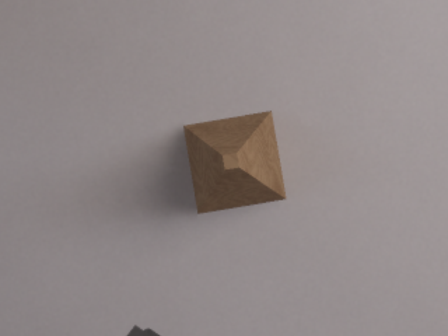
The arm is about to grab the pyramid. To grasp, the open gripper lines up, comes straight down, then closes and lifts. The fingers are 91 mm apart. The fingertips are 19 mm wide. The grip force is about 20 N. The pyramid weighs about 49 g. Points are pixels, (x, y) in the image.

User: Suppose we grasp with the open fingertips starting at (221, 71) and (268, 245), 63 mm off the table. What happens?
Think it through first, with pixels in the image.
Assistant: Way in: clear.
The fingers overlap it by 19 mm from their tips.
Width at the pads: 17 mm
Once gripped, the pads press on it about 15° from head-on.
Weight: about 49 g
Center of mass: (233, 162), 4 mm horizontally from the middle of where it's gripped
The pads can hold that.
Answer: It's held firmly, and lifts cleanly.
